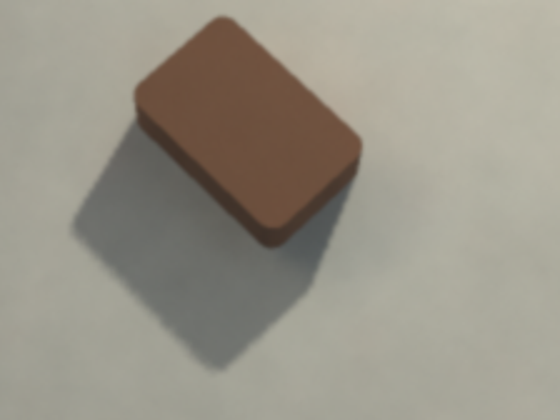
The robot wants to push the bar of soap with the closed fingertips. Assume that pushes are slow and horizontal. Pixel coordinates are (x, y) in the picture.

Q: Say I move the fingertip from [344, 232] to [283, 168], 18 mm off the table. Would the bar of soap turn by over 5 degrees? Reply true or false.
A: false
